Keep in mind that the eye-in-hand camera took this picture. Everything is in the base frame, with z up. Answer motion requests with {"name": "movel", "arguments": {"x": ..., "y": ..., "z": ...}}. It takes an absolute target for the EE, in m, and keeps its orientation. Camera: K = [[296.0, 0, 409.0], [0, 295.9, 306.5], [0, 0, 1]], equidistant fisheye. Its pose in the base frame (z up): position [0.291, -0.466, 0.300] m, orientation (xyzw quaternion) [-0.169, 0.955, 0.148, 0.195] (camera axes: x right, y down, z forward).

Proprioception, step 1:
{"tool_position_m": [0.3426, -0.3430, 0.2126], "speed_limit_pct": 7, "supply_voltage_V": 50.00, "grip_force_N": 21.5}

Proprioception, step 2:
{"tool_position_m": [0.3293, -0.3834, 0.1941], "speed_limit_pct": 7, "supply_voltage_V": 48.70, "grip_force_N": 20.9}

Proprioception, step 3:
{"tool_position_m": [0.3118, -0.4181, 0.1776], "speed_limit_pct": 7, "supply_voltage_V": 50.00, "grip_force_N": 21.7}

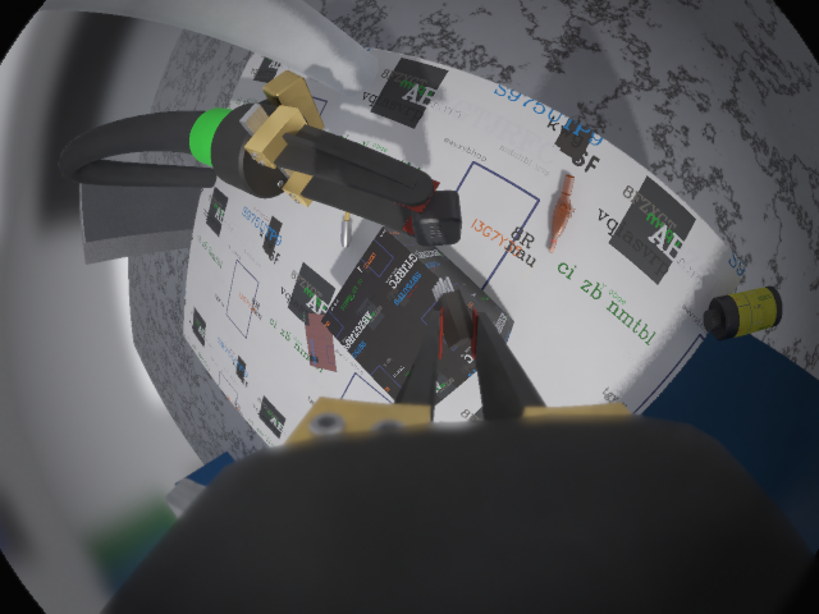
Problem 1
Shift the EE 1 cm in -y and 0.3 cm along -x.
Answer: {"name": "movel", "arguments": {"x": 0.3088, "y": -0.4281, "z": 0.1776}}
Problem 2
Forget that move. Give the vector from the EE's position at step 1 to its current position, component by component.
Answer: [-0.0308, -0.0751, -0.0350]
